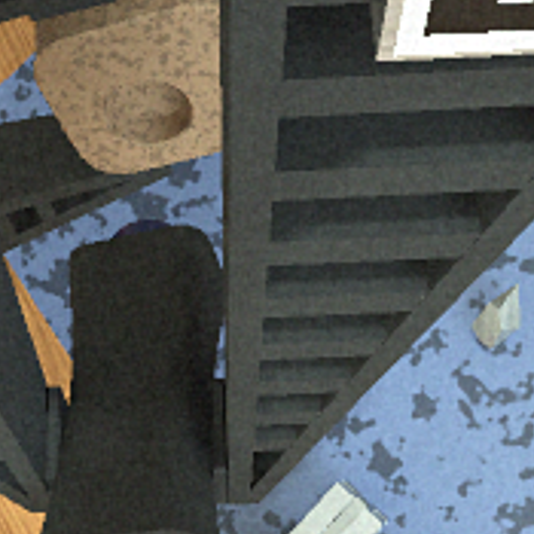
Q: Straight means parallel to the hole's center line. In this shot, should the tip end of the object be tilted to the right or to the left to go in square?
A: It should be tilted to the left.

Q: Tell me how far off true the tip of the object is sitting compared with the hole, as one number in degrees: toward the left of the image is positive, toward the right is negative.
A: -3.2°

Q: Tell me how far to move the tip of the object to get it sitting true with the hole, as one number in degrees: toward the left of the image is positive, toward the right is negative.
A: 3.2°

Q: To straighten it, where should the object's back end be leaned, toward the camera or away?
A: It should be leaned away from the camera.

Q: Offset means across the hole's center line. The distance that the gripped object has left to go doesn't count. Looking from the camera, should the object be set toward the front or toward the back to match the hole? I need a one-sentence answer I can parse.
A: It should be set toward the front.

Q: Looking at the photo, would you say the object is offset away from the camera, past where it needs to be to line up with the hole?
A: Yes

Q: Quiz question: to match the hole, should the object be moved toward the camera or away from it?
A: Toward it
